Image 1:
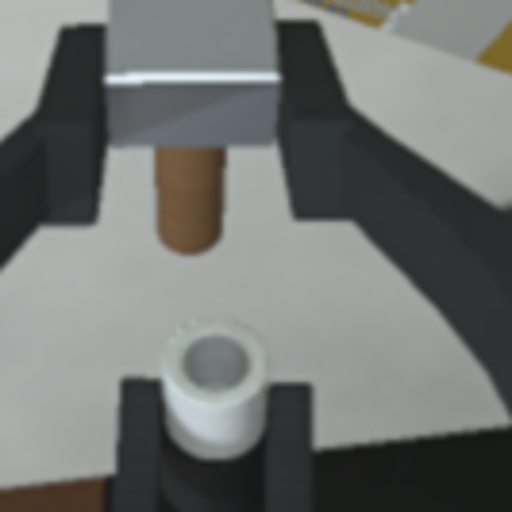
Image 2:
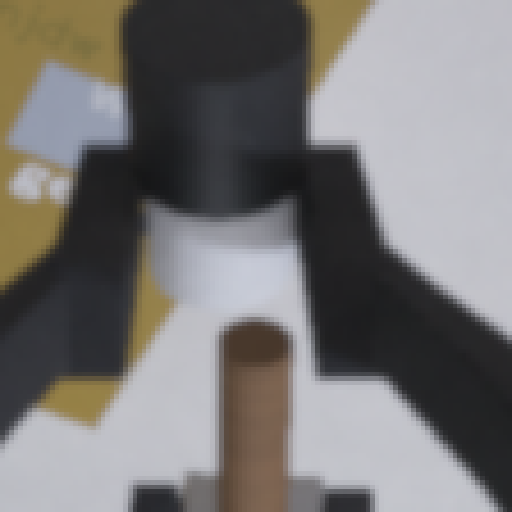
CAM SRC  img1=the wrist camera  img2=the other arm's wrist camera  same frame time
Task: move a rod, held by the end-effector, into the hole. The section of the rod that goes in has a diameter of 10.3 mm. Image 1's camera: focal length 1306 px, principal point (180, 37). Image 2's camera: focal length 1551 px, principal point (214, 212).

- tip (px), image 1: (189, 227)
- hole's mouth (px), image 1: (215, 359)
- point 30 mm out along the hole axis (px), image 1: (215, 240)
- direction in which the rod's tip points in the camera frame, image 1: [0.00, 0.65, 0.76]
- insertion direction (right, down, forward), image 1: [0.02, 0.74, 0.67]
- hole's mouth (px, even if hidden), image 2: (221, 261)
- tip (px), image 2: (255, 342)
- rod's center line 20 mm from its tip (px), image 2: (253, 450)
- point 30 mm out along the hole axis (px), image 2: (225, 423)
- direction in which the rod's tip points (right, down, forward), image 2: [0.00, -0.81, -0.59]
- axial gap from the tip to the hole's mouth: 23.1 mm
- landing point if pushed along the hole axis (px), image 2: (254, 214)
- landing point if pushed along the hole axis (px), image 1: (191, 316)
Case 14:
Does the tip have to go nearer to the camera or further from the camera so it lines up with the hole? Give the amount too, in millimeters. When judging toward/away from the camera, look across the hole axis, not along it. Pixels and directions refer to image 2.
8.1 mm nearer
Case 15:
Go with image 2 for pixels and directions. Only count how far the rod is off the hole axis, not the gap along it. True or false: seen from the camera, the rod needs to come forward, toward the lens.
True
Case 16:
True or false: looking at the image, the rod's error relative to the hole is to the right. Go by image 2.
True
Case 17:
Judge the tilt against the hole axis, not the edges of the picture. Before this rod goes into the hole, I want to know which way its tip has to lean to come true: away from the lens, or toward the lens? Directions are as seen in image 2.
Toward the lens
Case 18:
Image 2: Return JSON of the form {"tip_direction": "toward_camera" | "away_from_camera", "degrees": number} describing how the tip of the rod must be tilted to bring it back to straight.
{"tip_direction": "toward_camera", "degrees": 7}
